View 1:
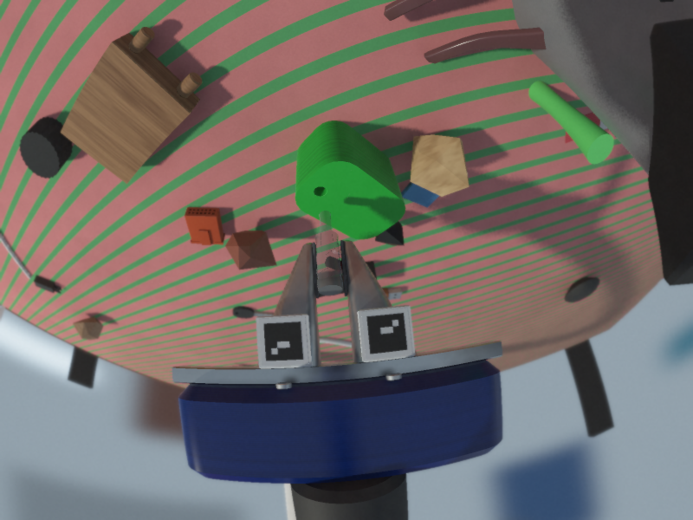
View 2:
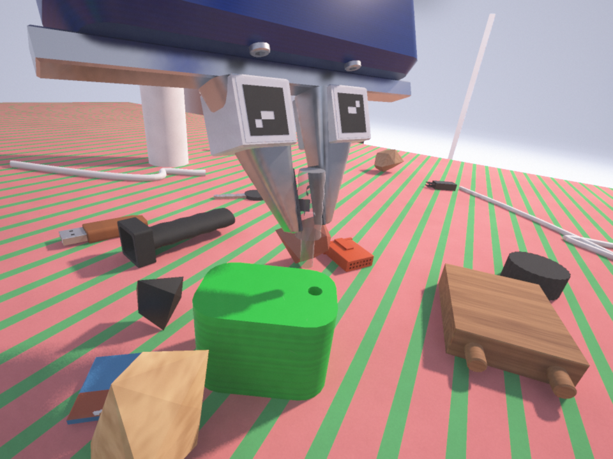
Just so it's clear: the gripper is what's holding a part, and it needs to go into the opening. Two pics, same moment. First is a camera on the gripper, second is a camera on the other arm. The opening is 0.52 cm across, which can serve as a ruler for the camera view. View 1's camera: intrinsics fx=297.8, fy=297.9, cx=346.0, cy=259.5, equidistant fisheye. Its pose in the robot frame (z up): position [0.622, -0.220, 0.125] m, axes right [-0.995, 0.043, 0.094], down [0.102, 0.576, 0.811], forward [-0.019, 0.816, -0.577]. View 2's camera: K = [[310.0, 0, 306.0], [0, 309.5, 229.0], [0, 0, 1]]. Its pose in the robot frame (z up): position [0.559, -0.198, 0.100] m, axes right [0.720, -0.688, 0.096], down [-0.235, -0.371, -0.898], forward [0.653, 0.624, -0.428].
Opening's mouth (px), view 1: [320, 191]
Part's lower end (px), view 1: [325, 214]
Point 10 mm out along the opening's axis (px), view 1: [321, 208]
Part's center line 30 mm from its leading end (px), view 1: [329, 281]
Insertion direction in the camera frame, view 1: [-0.09, -0.81, 0.58]
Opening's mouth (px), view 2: [314, 290]
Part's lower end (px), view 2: [306, 265]
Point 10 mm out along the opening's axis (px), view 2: [318, 267]
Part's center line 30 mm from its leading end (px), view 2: [311, 181]
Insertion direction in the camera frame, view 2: [-0.10, 0.90, 0.43]
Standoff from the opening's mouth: 8.7 mm
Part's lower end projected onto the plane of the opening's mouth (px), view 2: [304, 285]
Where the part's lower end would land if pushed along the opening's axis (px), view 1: [324, 199]
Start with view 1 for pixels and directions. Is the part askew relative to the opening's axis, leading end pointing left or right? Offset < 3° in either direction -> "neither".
neither
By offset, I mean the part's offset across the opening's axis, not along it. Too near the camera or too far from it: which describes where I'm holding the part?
Too far from it.
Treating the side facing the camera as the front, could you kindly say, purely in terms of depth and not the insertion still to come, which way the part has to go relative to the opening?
Toward the front
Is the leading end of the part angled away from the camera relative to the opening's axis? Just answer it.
No
